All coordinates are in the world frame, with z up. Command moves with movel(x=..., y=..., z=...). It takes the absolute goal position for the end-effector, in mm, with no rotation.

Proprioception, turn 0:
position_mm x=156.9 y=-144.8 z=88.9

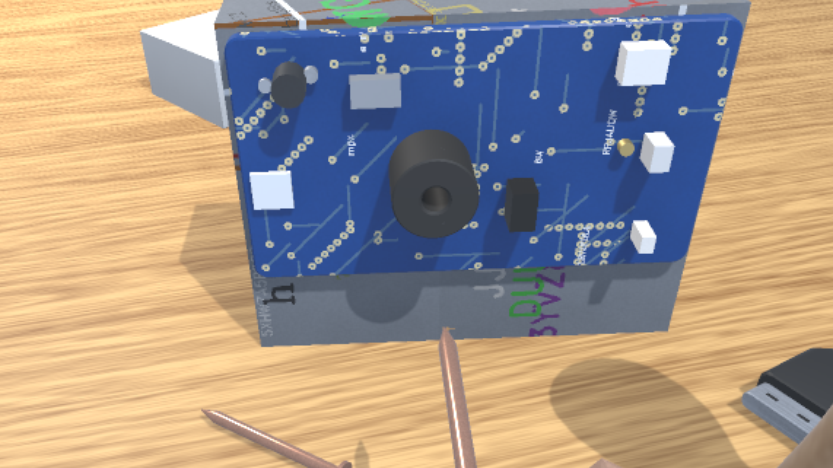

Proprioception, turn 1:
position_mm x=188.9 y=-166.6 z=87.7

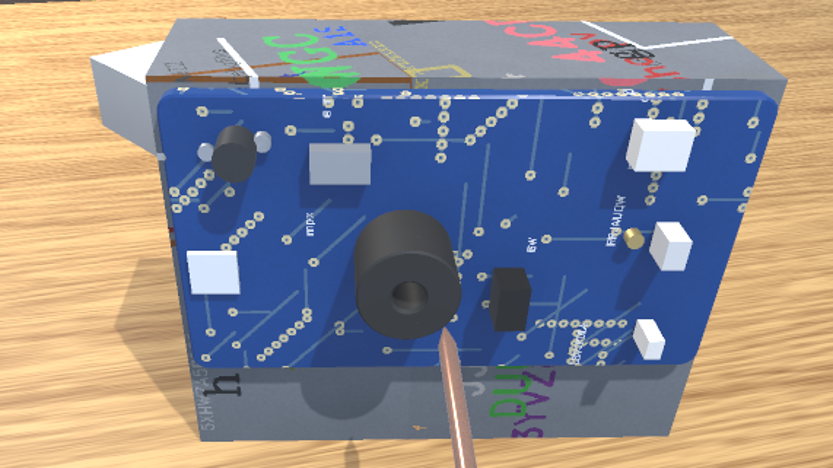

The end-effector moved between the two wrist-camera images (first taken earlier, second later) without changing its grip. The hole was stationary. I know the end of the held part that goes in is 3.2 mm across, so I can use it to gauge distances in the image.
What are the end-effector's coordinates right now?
x=188.9 y=-166.6 z=87.7

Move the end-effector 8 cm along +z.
movel(x=188.9, y=-166.6, z=167.7)
